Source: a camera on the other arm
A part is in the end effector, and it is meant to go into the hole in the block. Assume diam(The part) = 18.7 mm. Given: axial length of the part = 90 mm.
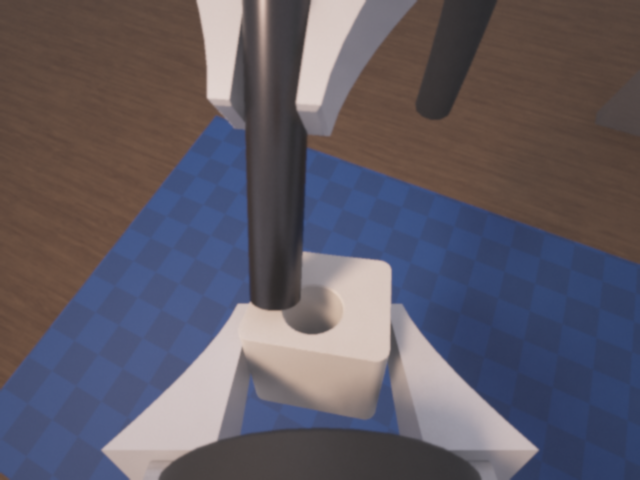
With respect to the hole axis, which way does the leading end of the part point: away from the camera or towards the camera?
Towards
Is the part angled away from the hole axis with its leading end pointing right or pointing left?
Left
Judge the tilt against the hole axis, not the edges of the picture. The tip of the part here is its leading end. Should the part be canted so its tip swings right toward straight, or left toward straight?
Right
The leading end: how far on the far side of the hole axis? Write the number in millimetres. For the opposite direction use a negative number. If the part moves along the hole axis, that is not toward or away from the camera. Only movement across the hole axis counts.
4.5
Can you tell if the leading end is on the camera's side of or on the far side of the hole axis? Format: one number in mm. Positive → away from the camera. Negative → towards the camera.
4.5
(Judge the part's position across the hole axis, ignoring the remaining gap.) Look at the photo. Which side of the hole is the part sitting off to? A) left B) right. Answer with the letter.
A
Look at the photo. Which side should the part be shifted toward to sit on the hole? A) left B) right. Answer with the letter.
B
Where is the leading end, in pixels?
x=275, y=296
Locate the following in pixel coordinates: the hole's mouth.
x=313, y=307
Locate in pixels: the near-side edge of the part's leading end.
x=276, y=311
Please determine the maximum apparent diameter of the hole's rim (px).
60 px
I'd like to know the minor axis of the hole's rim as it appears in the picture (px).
48 px
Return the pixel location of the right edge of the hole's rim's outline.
x=342, y=304
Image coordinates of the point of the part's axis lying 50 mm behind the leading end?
x=276, y=156
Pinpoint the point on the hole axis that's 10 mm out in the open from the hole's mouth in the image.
x=312, y=289
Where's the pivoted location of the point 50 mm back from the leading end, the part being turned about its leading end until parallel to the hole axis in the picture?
x=256, y=172
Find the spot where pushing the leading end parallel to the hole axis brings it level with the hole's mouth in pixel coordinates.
x=276, y=302
